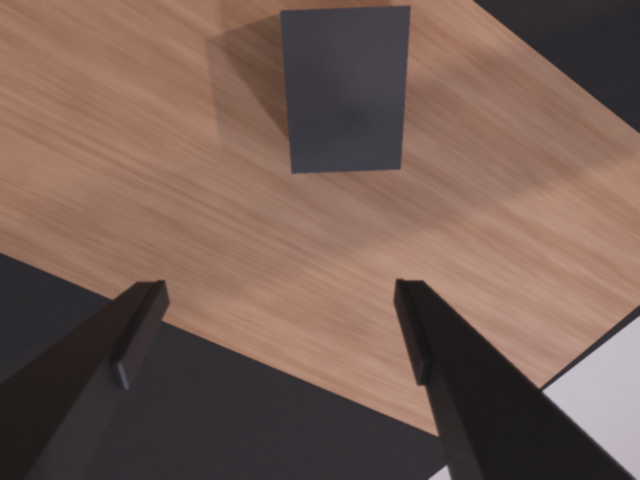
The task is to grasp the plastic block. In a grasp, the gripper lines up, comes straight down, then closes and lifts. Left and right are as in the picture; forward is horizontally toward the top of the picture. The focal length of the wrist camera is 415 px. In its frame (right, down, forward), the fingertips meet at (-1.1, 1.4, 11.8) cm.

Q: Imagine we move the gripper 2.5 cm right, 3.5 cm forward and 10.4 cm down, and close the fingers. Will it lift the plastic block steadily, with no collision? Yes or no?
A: Yes

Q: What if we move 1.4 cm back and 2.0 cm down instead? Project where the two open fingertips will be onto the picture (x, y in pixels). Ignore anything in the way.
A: (193, 289) and (380, 288)
